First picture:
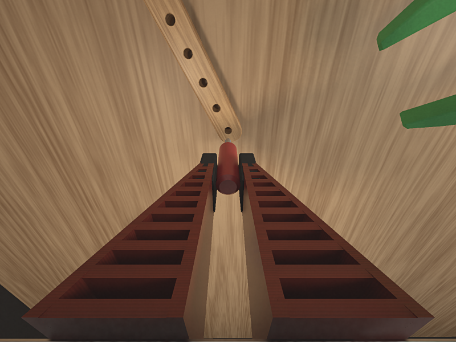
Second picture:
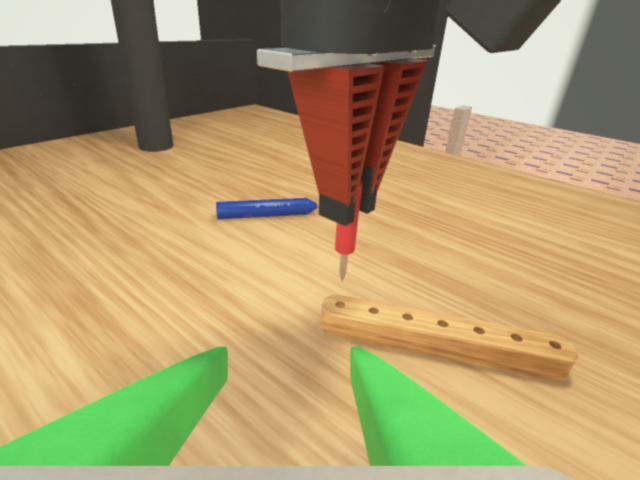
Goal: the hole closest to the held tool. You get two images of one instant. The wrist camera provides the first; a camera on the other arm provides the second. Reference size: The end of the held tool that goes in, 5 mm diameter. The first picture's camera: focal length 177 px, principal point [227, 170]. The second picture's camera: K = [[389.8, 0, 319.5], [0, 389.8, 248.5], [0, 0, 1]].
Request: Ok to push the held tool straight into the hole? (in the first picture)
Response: Yes. It's lined up and straight, so push it straight in.
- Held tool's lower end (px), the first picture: [228, 138]
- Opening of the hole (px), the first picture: [228, 130]
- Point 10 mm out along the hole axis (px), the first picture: [228, 134]
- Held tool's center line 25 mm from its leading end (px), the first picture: [228, 149]
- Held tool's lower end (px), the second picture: [341, 281]
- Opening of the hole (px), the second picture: [340, 303]
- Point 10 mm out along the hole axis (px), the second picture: [341, 292]
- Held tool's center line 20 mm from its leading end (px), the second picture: [344, 256]
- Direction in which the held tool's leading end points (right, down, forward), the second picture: [-0.05, 0.85, 0.53]
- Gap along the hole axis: 18.7 mm
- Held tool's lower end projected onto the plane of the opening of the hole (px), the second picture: [339, 303]
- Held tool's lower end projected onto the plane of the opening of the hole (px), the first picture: [228, 131]
